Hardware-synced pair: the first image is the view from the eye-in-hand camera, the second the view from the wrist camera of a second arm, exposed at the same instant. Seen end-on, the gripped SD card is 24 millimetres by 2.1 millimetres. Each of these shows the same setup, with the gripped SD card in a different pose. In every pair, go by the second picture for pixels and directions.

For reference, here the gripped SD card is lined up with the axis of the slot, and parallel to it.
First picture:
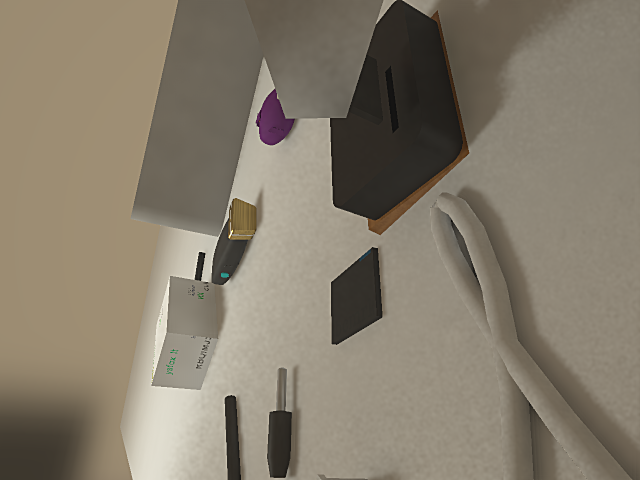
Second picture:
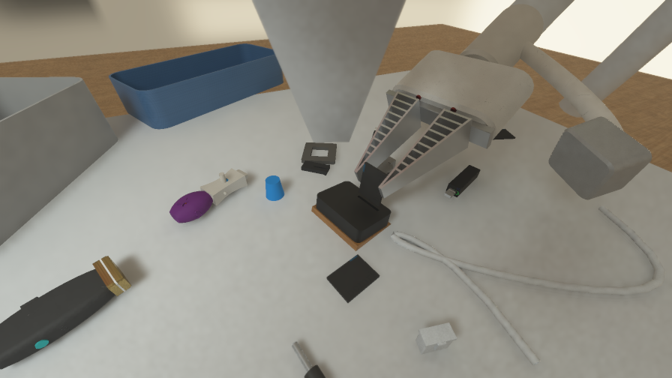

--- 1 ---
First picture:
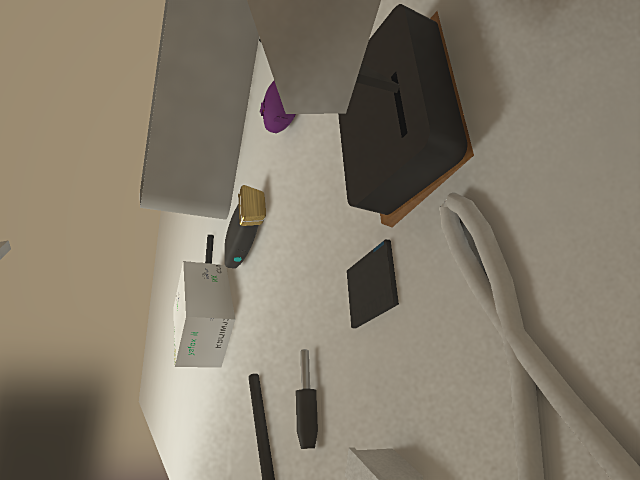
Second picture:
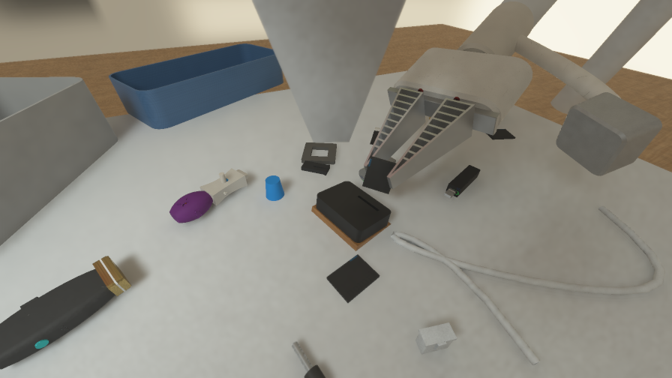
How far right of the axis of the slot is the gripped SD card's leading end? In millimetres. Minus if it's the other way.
+3.5

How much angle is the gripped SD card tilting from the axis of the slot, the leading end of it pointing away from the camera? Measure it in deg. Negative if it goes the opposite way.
+5

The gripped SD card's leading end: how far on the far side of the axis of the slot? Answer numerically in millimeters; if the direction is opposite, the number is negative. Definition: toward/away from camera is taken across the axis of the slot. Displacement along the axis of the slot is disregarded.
+5.1

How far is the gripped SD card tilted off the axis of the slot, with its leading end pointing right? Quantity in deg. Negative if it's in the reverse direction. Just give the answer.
-4

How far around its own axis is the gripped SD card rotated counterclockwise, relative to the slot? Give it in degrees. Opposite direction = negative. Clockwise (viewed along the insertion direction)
+33

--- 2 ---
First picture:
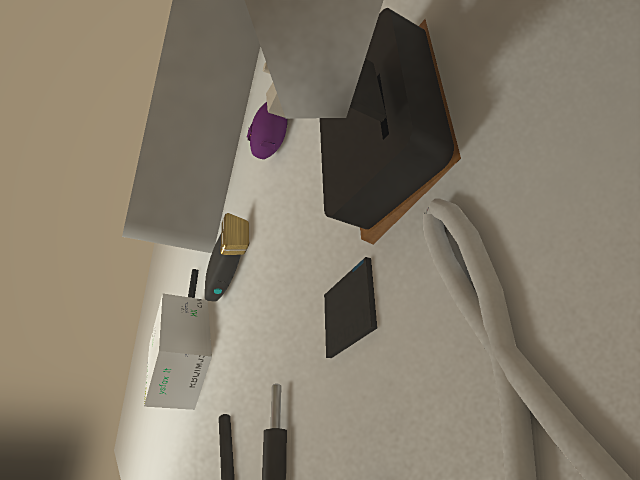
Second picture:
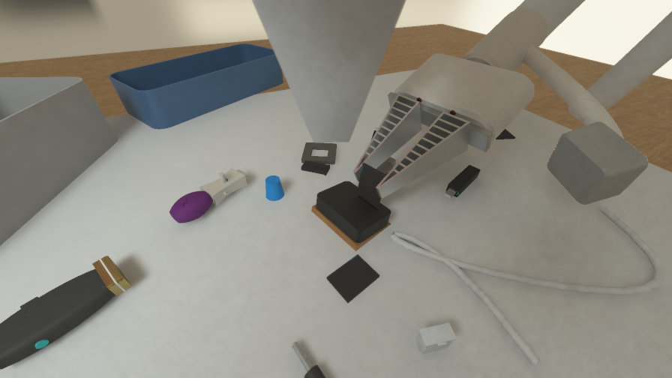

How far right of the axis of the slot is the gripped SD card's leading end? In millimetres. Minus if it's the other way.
-1.1

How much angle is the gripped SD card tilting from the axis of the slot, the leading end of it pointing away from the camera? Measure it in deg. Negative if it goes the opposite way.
0

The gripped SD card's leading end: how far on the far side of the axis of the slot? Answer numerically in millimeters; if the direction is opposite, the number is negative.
+3.0

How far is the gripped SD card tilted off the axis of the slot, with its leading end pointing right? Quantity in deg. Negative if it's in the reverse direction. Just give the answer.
0

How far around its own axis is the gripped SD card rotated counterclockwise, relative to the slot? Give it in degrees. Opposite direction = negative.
+4

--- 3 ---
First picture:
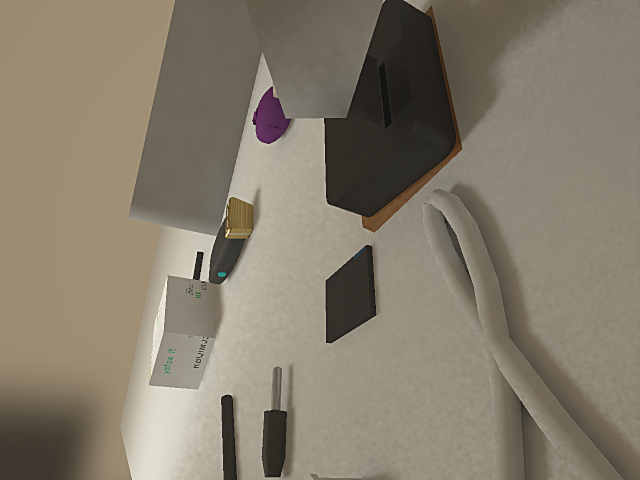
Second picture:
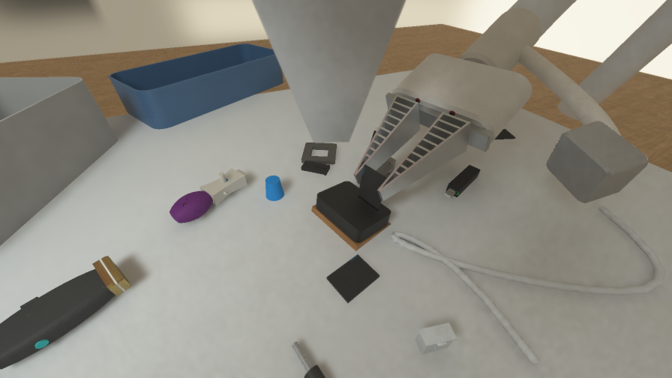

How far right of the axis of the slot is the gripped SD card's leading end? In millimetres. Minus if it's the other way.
0.0

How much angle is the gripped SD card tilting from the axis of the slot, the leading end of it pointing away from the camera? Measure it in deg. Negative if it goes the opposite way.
0

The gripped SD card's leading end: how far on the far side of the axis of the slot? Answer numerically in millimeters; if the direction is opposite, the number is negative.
-0.1

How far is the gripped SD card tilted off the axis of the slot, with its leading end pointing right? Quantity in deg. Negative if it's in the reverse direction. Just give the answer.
0

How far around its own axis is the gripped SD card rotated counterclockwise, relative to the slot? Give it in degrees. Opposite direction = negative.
0
